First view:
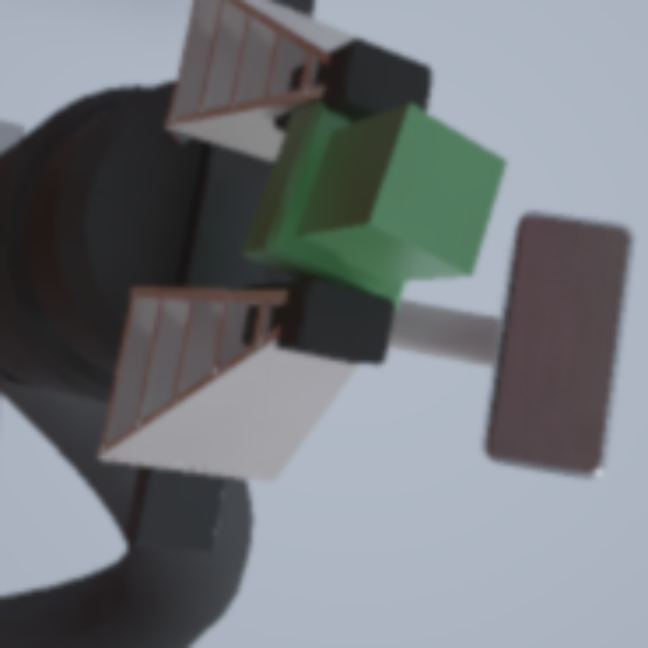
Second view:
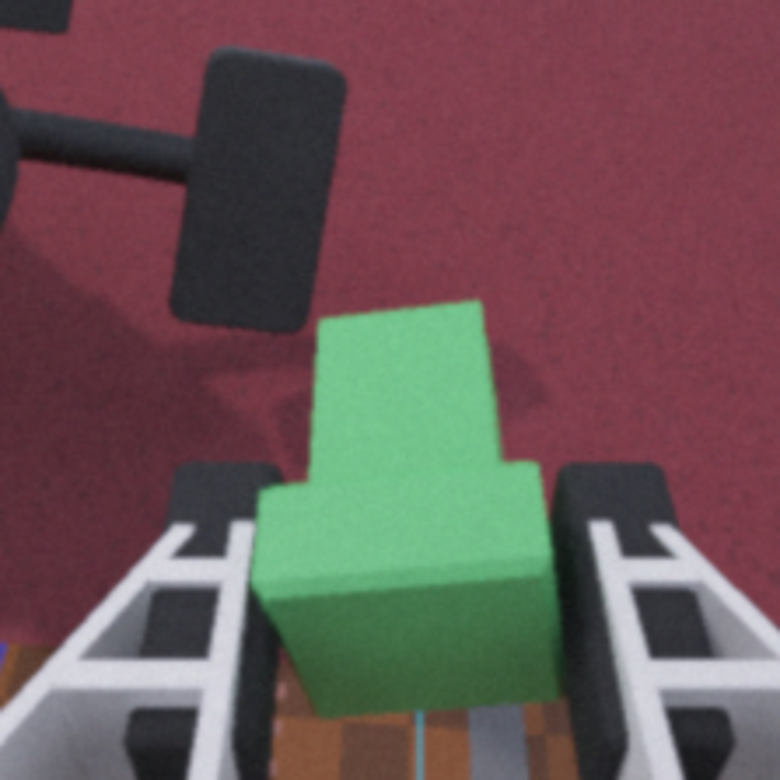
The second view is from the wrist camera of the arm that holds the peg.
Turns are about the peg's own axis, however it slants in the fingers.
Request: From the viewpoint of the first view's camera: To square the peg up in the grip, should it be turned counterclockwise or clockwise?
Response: Counterclockwise
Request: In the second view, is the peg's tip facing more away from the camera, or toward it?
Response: Away
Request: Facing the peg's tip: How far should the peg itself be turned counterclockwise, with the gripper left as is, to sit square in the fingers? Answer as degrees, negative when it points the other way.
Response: 10
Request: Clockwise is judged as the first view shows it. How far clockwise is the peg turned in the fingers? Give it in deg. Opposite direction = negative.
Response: 10
